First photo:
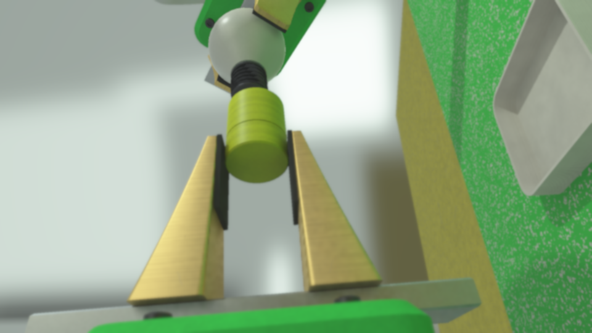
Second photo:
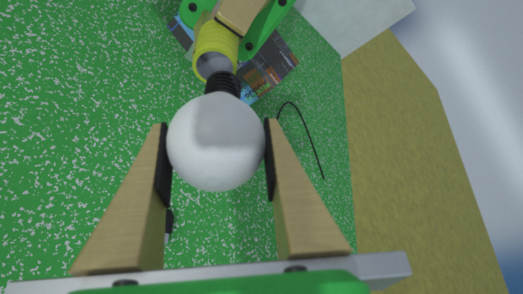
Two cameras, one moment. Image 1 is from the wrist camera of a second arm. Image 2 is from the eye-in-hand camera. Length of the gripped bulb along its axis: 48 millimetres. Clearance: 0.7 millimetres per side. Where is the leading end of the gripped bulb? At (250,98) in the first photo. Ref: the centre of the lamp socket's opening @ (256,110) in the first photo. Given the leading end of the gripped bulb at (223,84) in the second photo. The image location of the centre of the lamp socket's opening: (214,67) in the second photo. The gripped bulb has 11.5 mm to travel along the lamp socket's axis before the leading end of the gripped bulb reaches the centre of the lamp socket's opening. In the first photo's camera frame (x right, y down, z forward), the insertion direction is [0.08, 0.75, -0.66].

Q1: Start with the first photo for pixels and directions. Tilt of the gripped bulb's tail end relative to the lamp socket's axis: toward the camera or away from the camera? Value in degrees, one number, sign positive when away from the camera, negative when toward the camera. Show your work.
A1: Leading end at (250,98)
30 mm back along its center line: (247,52)
If it were straight, that would be at (250,53)
The difference has a component of 1.0 px toward the camera
At about 2.16 px/mm, that's 1.0 / 2.16 = 0.5 mm
Its tail end leans asin(0.5 / 30) = 1° that way, so its leading end points away from the camera
Answer: -1
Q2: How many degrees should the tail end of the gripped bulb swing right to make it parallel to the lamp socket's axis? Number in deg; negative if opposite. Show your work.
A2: Leading end at (250,98)
30 mm back along its center line: (247,52)
If it were straight, that would be at (250,53)
The difference has a component of 2.6 px left
At about 2.44 px/mm, that's 2.6 / 2.44 = 1.1 mm
Its tail end leans asin(1.1 / 30) = 2° that way, so its leading end points right
Answer: +2
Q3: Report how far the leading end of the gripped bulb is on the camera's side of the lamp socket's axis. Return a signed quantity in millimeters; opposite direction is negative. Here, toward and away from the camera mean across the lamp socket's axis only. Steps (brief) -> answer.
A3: The first photo: leading end at (250,98), lamp socket at (256,110)
The second photo: leading end at (223,84), lamp socket at (214,67)
Let g be the gap along the axis, d the offset away from the first photo's camera, and s the offset to the right in the first photo
s ≈ -2.1 mm
In the first photo it looks 4.2 mm out along the axis: 0.64 g - 0.77 d - 0.01 s = 4.2
In the second photo it looks 4.6 mm across the axis (right is positive): 0.96 d - 0.28 s = 4.6
Solving: g = 11.6 mm, d = 4.2 mm
Answer: -4.2
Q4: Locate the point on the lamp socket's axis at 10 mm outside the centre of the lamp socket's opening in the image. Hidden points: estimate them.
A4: (256,92)
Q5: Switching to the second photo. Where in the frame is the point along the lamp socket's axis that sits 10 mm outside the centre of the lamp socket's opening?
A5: (212,82)
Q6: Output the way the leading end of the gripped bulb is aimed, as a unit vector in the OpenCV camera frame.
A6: [-0.01, -0.72, 0.69]
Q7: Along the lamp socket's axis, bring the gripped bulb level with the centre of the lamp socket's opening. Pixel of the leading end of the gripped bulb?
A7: (225,67)
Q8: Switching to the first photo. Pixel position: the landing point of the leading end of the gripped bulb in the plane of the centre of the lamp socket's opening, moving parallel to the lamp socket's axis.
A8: (250,119)
